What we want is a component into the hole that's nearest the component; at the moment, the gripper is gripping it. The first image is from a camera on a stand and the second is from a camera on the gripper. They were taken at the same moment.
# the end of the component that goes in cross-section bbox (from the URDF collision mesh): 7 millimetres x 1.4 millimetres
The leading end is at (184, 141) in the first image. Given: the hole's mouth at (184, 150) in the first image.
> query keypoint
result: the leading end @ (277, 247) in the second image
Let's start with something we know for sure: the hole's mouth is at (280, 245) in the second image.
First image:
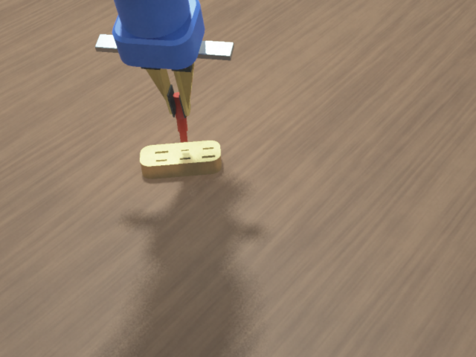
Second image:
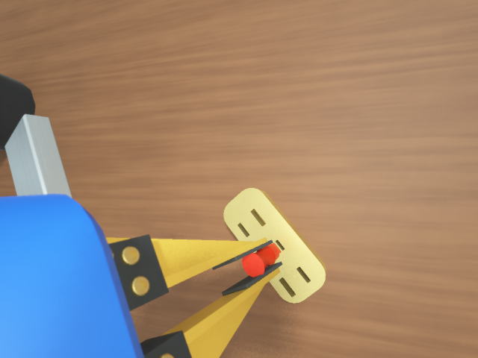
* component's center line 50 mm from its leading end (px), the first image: (179, 98)
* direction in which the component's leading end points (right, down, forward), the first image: [0.04, 0.77, 0.64]
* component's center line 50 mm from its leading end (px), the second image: (255, 263)
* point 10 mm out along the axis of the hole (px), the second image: (277, 247)
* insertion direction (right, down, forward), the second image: [0.32, 0.08, 0.95]
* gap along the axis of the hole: 10 mm
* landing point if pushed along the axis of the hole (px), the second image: (280, 245)
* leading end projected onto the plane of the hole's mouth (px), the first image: (185, 150)
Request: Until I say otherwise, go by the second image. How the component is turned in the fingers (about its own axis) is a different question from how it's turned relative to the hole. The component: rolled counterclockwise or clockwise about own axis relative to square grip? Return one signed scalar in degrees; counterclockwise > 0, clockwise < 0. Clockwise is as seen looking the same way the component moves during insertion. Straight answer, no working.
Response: 16
